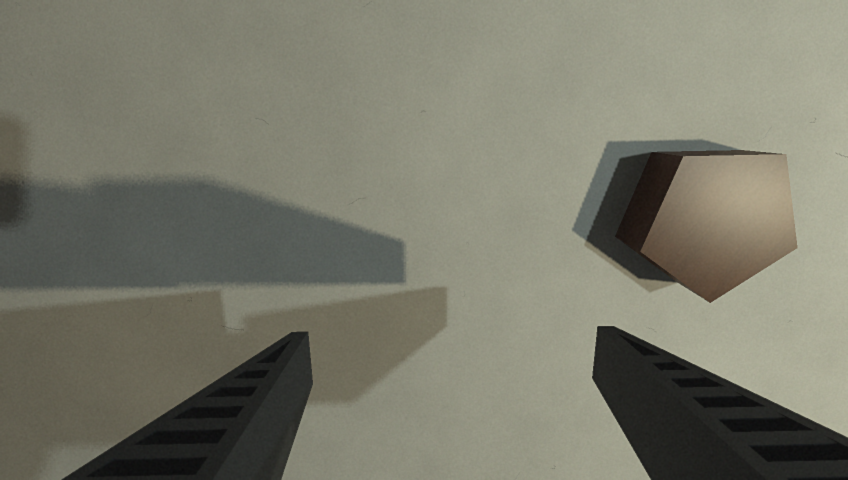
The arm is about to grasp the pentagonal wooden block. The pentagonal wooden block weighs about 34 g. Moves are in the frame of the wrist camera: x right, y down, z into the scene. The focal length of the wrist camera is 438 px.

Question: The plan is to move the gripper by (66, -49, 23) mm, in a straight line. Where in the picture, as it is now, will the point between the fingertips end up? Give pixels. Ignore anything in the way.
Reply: (635, 201)

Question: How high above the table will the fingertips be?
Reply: 33 mm

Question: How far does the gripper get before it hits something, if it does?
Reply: All the way
